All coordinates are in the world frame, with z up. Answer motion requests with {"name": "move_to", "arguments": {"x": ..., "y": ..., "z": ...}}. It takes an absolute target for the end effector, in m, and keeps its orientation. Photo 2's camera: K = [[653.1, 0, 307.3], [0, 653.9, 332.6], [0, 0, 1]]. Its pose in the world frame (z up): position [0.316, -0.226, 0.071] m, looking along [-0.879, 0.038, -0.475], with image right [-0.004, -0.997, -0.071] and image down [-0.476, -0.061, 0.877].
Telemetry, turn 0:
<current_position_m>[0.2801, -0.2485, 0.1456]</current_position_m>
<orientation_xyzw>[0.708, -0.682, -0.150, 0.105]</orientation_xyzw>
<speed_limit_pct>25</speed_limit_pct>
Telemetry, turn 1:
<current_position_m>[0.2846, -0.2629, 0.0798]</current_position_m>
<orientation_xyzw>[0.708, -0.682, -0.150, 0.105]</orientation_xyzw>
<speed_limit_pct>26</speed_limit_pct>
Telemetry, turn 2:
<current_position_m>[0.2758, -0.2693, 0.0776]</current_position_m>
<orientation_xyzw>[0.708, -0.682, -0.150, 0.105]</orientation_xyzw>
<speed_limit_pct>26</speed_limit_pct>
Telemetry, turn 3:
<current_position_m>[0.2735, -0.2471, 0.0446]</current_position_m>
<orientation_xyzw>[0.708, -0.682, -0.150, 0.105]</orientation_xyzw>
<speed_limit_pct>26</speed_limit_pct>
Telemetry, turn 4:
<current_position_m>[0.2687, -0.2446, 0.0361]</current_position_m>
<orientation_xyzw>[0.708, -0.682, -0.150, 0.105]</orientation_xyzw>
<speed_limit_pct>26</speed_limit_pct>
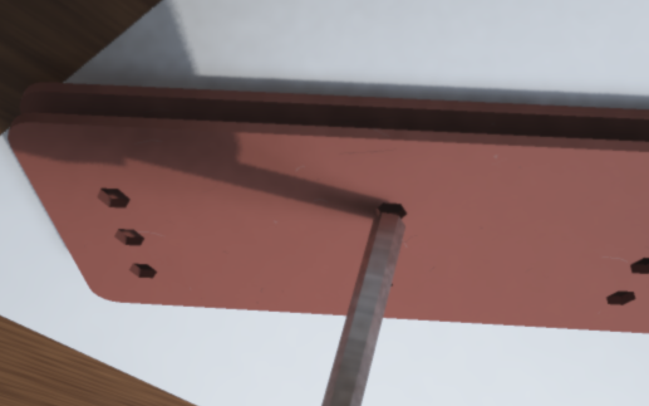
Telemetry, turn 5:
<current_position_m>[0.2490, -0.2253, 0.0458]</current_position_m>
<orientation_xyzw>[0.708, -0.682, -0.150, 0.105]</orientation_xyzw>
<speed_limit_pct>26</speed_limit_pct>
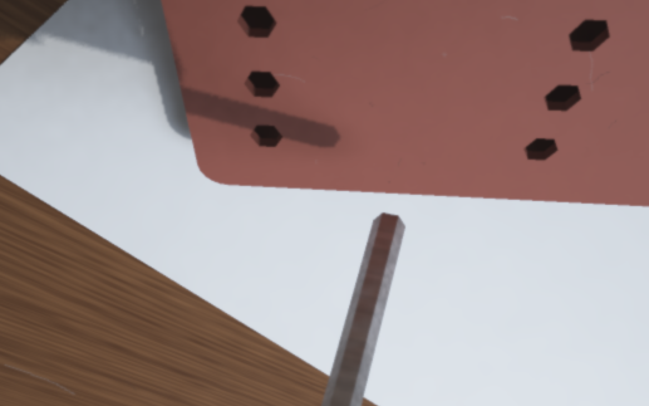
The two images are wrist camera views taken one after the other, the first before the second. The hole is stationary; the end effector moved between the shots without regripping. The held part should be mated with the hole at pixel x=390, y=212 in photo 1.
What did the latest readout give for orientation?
[0.708, -0.682, -0.150, 0.105]

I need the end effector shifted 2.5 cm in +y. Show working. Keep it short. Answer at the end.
Now at [0.2490, -0.2253, 0.0458]
Move by [0.0000, 0.0250, 0.0000]
x: 0.2490 + 0.0000 = 0.2490
y: -0.2253 + 0.0250 = -0.2003
z: 0.0458 + 0.0000 = 0.0458
=> {"name": "move_to", "arguments": {"x": 0.2490, "y": -0.2003, "z": 0.0458}}
